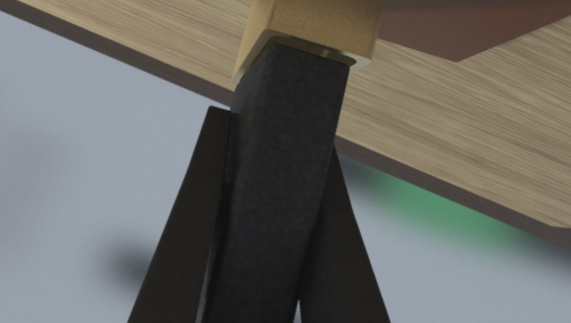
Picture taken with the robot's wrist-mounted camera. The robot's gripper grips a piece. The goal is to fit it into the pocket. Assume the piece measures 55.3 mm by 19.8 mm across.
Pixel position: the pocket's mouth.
(288, 73)

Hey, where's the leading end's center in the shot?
(283, 77)

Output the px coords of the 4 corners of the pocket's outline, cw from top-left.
(272, 33), (361, 60), (298, 99), (237, 82)

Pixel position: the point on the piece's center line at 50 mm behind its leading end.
(239, 257)

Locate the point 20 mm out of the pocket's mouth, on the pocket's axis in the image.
(271, 140)

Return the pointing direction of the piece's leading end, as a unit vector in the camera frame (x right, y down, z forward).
[0.24, -0.95, 0.18]

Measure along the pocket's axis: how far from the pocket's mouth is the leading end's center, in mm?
3 mm

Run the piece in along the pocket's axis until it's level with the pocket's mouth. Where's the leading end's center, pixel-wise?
(285, 69)

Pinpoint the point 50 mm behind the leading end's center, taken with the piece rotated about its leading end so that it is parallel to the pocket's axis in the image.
(239, 257)

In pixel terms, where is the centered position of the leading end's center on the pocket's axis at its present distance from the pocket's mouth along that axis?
(286, 81)

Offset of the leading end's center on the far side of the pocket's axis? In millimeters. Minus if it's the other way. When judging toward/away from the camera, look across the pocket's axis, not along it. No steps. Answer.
-4

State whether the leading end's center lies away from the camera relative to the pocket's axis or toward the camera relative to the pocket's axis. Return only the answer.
toward

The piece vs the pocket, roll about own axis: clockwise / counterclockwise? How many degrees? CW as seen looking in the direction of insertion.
clockwise, 0.7°

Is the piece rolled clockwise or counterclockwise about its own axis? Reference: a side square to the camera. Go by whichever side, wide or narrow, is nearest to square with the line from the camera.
clockwise
